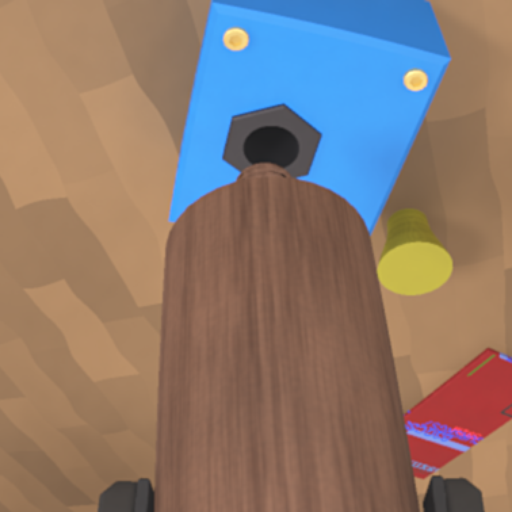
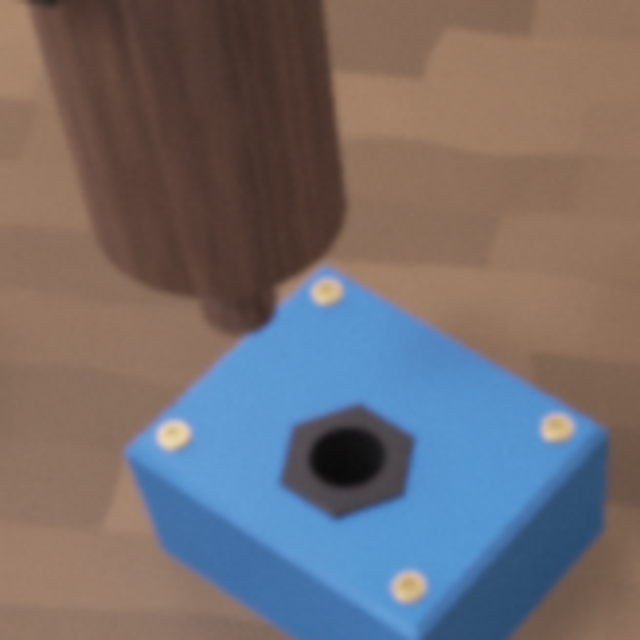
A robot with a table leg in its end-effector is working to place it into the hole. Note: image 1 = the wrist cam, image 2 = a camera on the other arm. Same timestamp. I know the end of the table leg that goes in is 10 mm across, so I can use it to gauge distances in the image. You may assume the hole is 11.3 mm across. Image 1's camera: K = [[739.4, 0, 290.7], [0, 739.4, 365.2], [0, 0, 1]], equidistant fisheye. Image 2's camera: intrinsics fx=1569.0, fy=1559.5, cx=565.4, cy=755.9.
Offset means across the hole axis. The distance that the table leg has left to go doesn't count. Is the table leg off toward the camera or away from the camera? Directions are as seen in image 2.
away from the camera
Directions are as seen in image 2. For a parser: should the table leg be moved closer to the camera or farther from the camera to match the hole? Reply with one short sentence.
It should be moved closer to the camera.
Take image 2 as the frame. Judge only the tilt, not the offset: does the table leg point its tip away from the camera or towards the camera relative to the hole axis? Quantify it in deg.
Towards, 3°
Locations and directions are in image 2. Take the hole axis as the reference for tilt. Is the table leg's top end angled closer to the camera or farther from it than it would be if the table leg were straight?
It's angled farther from the camera.
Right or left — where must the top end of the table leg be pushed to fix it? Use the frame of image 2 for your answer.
It must be pushed to the left.
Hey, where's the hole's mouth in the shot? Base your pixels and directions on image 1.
[271, 148]
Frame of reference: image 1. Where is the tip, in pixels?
[263, 185]
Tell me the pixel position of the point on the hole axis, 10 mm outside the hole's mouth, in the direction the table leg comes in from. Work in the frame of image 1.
[270, 179]
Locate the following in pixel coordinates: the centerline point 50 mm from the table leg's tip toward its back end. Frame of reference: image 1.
[281, 452]
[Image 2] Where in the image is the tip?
[240, 311]
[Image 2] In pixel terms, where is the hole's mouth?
[347, 457]
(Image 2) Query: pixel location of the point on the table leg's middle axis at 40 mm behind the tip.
[185, 37]
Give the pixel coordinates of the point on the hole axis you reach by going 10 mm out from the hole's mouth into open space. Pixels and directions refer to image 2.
[338, 412]
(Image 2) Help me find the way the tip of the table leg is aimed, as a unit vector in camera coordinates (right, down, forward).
[-0.03, 0.49, 0.87]
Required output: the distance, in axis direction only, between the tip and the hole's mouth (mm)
26 mm
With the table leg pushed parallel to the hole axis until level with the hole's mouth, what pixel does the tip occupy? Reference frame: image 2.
[272, 436]
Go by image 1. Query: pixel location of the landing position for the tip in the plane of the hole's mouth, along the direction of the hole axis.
[266, 100]
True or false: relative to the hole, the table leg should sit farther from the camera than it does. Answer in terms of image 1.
True
